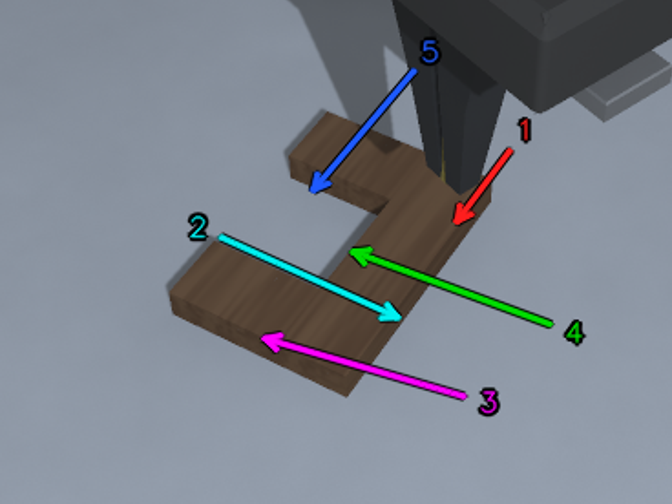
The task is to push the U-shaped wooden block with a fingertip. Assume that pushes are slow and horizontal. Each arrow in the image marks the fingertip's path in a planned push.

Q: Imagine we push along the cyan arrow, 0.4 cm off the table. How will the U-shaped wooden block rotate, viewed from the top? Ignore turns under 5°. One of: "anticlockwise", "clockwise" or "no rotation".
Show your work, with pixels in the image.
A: The push goes from (221, 237) to (397, 317).
In the image, it goes mostly right.
The center of mass is at (349, 251).
The push's line passes below the center of mass.
Pushing right, below the center of mass, turns it counterclockwise.
Answer: anticlockwise
